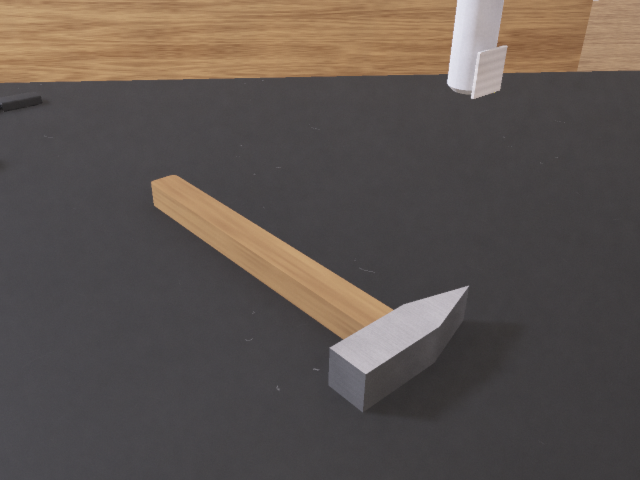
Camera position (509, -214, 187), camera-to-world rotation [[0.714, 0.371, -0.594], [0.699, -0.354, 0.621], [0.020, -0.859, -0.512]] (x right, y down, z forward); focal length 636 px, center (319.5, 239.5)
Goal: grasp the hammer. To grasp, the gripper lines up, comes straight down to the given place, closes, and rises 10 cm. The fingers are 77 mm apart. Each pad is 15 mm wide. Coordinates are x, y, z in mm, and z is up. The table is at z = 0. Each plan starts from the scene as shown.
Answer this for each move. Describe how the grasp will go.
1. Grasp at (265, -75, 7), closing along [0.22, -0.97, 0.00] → A finger hits the hammer on the way in.
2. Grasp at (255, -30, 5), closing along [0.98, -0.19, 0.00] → A finger hits the hammer on the way in.
